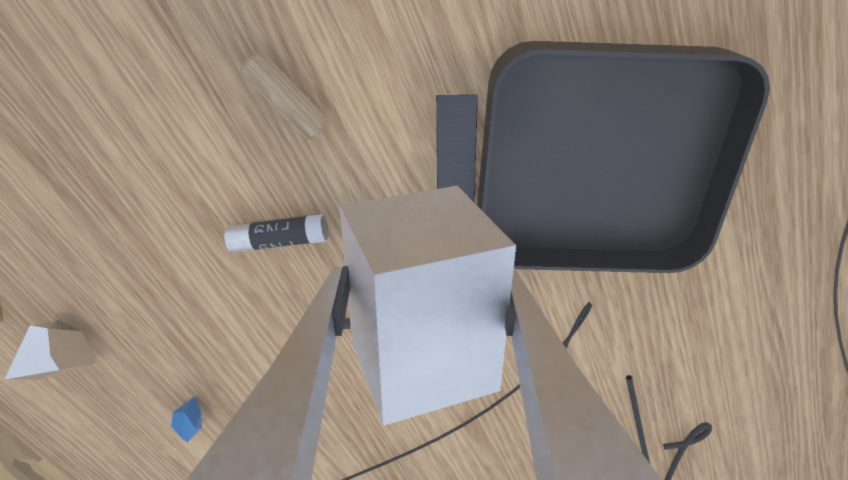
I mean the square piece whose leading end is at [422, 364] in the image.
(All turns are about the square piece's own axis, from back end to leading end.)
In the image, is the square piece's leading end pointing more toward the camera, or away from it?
Away
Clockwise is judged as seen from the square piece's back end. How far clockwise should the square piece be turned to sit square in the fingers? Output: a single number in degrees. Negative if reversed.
20
